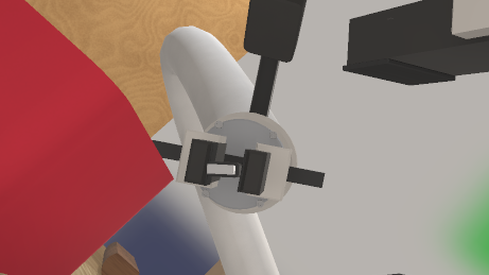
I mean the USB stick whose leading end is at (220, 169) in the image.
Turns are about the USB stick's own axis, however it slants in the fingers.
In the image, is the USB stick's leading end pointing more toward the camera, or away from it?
toward
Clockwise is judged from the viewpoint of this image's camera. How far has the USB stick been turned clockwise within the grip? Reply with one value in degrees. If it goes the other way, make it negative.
-8
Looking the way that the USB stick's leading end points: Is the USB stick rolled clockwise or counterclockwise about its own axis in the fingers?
clockwise
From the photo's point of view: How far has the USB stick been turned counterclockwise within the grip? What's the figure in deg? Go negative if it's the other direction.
8
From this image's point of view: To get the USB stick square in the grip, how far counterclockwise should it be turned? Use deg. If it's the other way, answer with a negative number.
-8
